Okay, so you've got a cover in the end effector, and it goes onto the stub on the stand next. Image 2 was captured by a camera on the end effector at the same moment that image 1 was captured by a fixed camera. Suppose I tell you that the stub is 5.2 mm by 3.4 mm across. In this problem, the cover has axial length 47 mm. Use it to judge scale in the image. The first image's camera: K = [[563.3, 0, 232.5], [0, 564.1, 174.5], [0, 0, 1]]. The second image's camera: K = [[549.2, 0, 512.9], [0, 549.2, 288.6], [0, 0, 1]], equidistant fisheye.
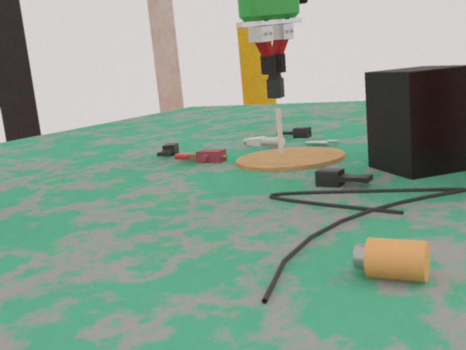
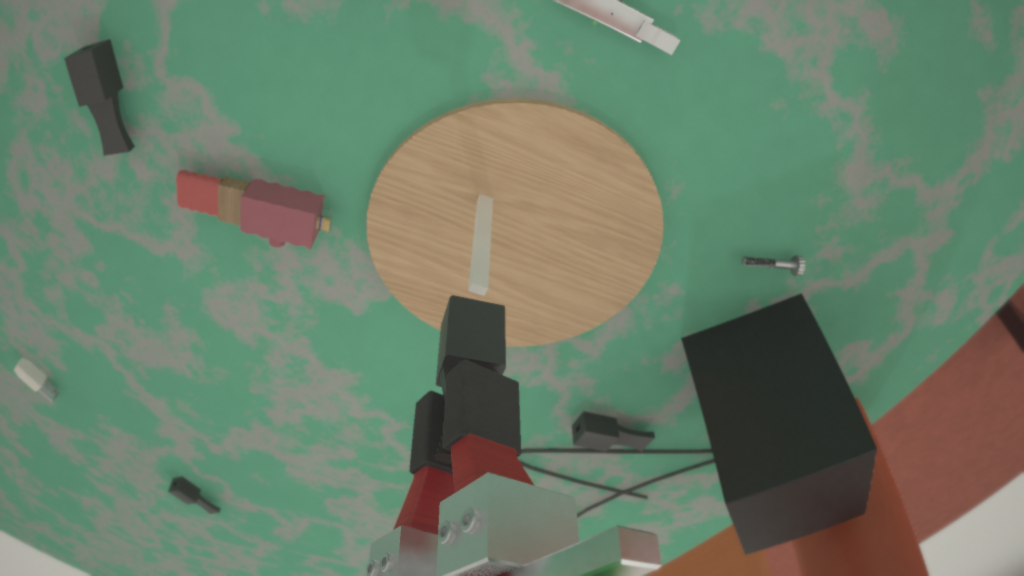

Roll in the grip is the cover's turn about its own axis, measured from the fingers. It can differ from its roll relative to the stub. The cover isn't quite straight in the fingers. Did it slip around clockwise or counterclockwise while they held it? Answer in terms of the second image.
It slipped around counterclockwise, 19 degrees.
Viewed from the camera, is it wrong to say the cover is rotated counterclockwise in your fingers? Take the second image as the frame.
No
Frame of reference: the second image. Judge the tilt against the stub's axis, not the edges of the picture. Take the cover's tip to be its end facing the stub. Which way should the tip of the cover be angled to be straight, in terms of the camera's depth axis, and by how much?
Away from the camera, 3°
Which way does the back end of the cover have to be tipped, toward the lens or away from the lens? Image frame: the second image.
Toward the lens
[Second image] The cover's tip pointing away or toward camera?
toward
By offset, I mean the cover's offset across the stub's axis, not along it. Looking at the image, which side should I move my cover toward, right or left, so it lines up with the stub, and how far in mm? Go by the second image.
Right, 1 mm
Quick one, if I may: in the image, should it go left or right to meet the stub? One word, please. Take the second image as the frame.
right
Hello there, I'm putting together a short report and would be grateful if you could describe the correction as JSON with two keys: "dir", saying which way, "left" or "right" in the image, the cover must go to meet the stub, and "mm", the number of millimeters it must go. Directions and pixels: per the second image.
{"dir": "right", "mm": 1}
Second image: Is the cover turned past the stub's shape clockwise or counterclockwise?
counterclockwise
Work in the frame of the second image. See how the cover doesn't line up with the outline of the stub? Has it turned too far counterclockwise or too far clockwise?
counterclockwise
